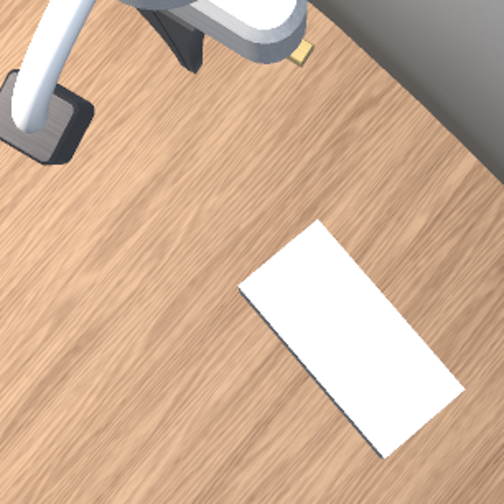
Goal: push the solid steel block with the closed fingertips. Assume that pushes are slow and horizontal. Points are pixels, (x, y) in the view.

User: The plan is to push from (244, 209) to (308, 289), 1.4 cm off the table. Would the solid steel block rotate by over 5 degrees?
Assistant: No

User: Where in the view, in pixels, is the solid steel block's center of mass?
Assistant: (349, 340)

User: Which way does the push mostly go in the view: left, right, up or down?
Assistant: down
